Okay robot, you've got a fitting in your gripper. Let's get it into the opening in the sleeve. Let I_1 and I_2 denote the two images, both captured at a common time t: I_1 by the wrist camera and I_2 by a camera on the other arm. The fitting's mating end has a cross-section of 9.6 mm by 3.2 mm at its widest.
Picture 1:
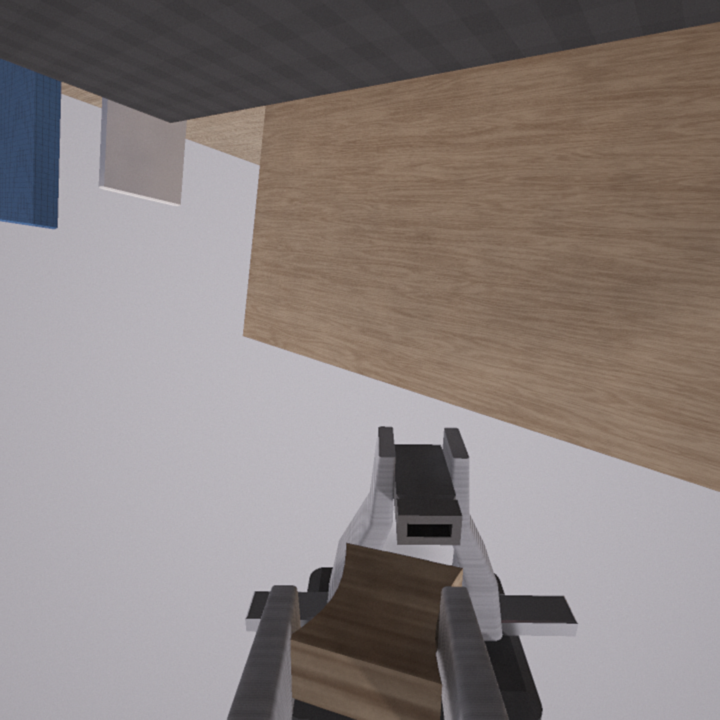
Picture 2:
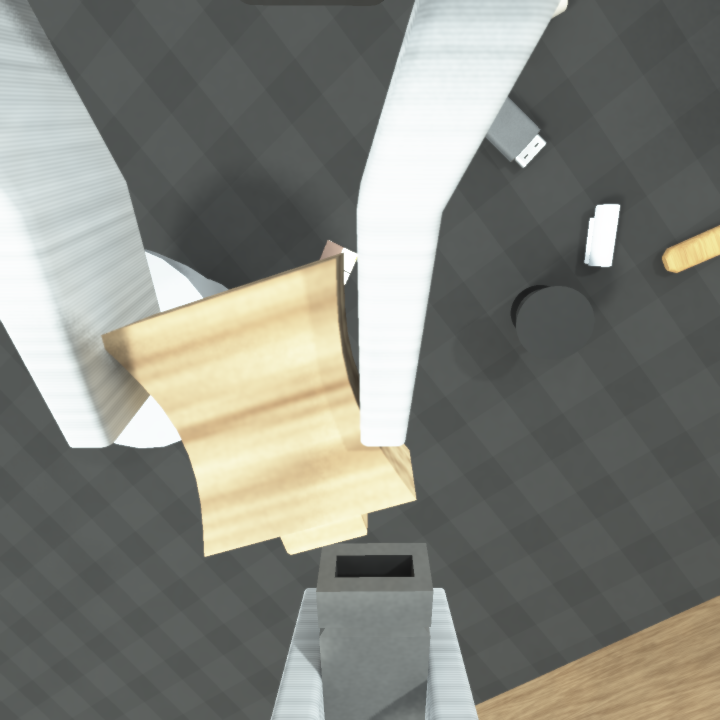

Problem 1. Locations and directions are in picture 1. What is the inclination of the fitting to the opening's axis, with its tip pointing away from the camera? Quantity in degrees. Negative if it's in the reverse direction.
8

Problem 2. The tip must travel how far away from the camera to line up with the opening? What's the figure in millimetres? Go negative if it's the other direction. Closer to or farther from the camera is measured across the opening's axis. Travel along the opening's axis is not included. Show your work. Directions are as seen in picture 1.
Picture 1: tip at (407, 562), opening at (429, 530)
Picture 2: tip at (329, 535), opening at (374, 565)
Let g be the gap along the axis, d the offset away from picture 1's camera, and s the offset to the right in picture 1
s ≈ -5.6 mm
In picture 1 it looks 5.3 mm out along the axis: 0.62 g + 0.78 d + 0.03 s = 5.3
In picture 2 it looks 3.2 mm out along the axis: 0.68 g - 0.72 d + 0.12 s = 3.2
Solving: g = 7.1 mm, d = 1.3 mm
Final answer: -1.3

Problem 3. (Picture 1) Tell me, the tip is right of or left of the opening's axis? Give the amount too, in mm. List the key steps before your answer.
Tip at (407, 562), opening at (429, 530)
Gap along the axis ≈ 7.1 mm
Pushed straight in, it lands at (405, 538)
Its miss has a component of 25.2 px left
Scale that way ≈ 4.53 px/mm
Offset = 25.2 / 4.53 = 5.6 mm
Final answer: 5.6 mm left
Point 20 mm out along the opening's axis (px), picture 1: (442, 605)
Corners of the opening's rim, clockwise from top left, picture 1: (407, 523), (452, 524), (451, 537), (406, 537)
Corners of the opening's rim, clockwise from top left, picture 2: (336, 555), (412, 554), (414, 576), (334, 577)
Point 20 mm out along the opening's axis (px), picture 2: (374, 430)
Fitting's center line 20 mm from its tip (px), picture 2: (266, 382)
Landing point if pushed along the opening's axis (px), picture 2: (331, 580)

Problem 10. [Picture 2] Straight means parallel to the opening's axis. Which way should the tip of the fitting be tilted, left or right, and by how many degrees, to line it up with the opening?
Left, 17 degrees

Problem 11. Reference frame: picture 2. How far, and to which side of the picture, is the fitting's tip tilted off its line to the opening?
17° to the right
